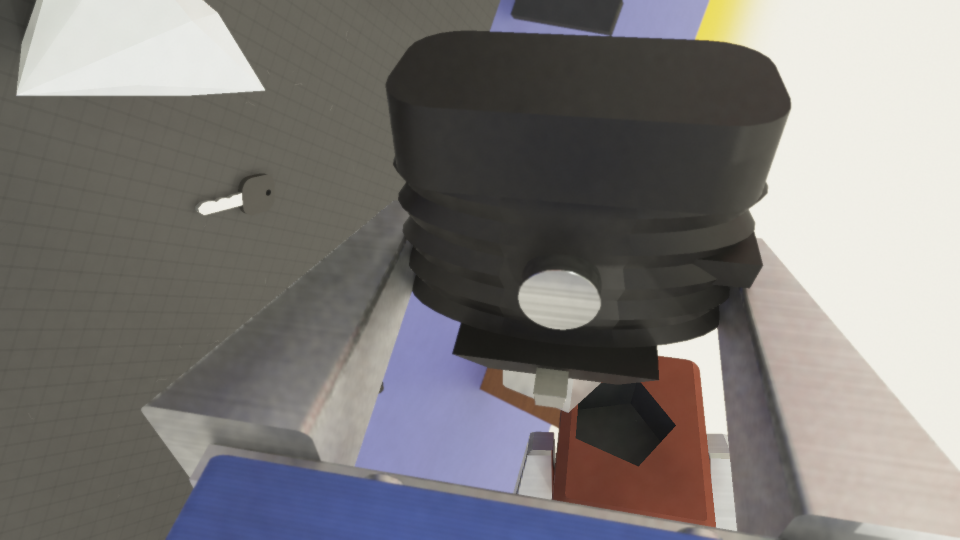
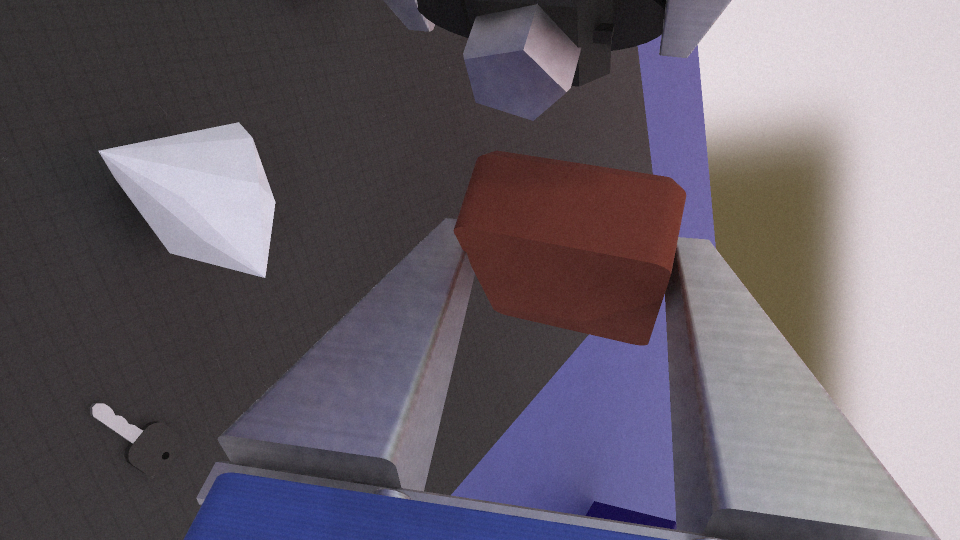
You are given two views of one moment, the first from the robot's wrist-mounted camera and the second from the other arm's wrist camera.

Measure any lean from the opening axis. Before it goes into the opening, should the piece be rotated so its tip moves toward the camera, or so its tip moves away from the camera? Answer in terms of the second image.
It should be rotated so its tip moves away from the camera.
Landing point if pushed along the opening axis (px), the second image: (479, 189)
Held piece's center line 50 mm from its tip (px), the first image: (573, 158)
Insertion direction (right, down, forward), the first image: [0.01, 0.72, 0.69]
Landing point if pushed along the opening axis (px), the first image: (546, 430)
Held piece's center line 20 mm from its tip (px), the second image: (534, 15)
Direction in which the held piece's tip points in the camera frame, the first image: [0.03, 0.75, 0.66]
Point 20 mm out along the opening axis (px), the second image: (588, 136)
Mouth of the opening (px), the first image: (621, 417)
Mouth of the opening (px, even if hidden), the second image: (566, 220)
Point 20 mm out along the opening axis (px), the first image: (634, 367)
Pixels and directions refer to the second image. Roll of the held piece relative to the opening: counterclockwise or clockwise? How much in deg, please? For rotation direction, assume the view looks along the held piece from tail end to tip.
0°
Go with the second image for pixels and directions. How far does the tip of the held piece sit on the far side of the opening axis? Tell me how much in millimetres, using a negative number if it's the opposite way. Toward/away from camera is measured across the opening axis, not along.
-2.5
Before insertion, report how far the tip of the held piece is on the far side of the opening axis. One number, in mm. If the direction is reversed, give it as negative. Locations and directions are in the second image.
-2.5
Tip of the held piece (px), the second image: (512, 86)
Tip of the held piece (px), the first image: (554, 366)
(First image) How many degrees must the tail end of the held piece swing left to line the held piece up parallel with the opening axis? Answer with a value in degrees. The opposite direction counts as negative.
-1
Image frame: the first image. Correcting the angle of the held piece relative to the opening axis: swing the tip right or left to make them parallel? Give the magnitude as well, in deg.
Left, 1°
